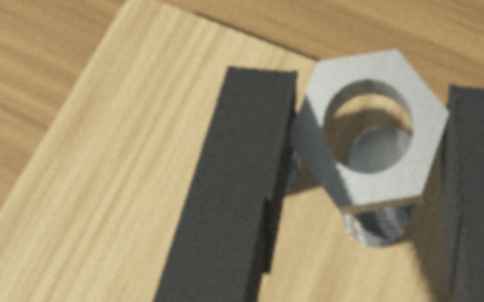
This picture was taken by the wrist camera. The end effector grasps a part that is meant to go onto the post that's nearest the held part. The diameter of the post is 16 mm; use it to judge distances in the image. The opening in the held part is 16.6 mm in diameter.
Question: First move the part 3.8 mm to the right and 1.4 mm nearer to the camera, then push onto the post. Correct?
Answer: Not yet. Tilt the part's rear end 4° to the right and 10° further from the camera, pivoting on its lower end. Then make that move, and slide it straight on.

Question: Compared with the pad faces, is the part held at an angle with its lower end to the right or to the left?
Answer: Right
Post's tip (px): (386,162)
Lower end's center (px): (371,138)
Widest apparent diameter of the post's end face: 75 px
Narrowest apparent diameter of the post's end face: 71 px
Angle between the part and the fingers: 50°
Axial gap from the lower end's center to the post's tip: 8.0 mm
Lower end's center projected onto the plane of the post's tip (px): (368,151)
